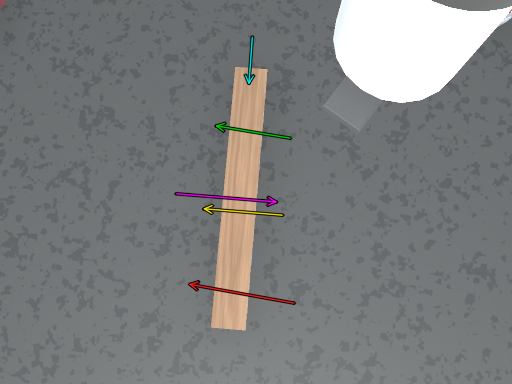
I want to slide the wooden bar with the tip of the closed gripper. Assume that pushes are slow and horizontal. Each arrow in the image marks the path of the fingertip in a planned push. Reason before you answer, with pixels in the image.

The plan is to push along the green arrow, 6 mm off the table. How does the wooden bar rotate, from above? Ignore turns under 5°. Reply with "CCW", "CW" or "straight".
Center of mass: (240, 195)
Path: (290, 138) to (216, 125)
Looking along the push, its line passes 52 mm right of the center of mass.
Pushing on the right turns it counterclockwise.
Answer: CCW
